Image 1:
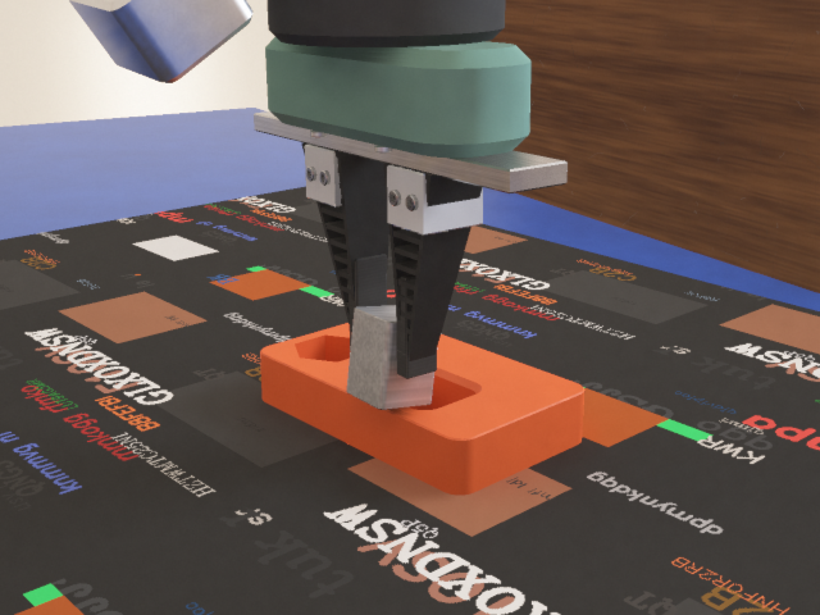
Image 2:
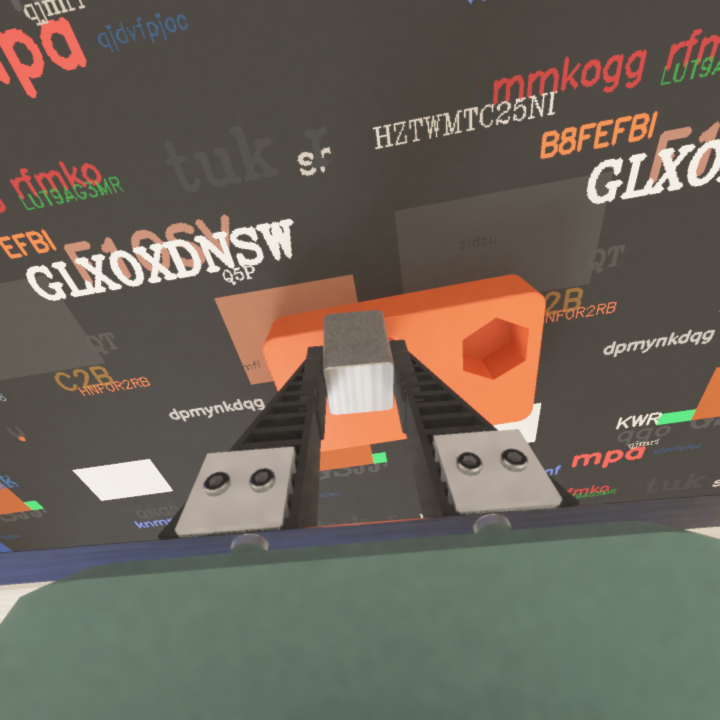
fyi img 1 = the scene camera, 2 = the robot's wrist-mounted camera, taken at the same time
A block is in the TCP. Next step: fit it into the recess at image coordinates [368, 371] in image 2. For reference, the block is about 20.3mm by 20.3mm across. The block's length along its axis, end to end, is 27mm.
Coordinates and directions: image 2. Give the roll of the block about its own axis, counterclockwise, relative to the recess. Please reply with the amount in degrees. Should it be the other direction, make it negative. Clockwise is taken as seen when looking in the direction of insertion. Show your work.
Across its leading end, its midline runs from (326, 337) to (383, 333)
Matched to the recess, that would run from (326, 340) to (382, 330)
So it's rolled about 7° clockwise
Answer: -7

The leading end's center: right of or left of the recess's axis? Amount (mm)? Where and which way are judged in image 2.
4.1 mm left

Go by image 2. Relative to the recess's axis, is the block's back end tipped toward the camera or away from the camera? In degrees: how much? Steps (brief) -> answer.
If it were straight, the block would be seen about 28° from end-on
It's seen about 37° from end-on
Its back end leans 37 - 28 = 9° away from the camera, so its leading end points toward the camera
Answer: 9 degrees away

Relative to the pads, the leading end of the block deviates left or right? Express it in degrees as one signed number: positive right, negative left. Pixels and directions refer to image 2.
-1

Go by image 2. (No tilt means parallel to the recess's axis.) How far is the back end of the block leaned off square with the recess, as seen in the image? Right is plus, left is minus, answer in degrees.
2°

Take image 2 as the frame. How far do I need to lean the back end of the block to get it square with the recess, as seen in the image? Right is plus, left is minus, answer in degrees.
-2°

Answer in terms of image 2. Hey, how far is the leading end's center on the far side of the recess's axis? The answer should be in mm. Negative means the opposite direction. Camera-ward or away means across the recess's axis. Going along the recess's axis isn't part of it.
-17.3

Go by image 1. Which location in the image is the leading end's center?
(388, 398)

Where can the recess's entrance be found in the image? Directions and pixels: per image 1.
(425, 387)

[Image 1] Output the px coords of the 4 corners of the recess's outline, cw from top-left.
(368, 386), (426, 366), (482, 388), (423, 410)

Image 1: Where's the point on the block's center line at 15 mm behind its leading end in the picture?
(393, 351)

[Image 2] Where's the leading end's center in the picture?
(354, 335)

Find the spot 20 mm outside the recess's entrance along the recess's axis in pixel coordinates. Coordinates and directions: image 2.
(370, 405)

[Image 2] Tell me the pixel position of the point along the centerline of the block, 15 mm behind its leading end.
(357, 363)

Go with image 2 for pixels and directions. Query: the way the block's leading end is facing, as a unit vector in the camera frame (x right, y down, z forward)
[-0.08, -0.67, 0.74]

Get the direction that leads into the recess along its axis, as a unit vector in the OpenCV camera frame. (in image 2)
[-0.03, -0.55, 0.83]

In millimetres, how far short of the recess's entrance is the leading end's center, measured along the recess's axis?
1.9 mm

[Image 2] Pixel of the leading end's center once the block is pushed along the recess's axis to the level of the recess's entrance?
(354, 333)

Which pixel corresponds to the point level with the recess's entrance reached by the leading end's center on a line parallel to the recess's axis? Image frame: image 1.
(388, 403)

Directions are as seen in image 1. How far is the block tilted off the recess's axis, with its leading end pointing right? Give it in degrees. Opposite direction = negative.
-6

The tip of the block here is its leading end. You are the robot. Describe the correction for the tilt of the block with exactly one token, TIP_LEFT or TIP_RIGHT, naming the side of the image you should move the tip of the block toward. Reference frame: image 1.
TIP_RIGHT

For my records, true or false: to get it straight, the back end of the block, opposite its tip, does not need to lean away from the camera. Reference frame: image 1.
True
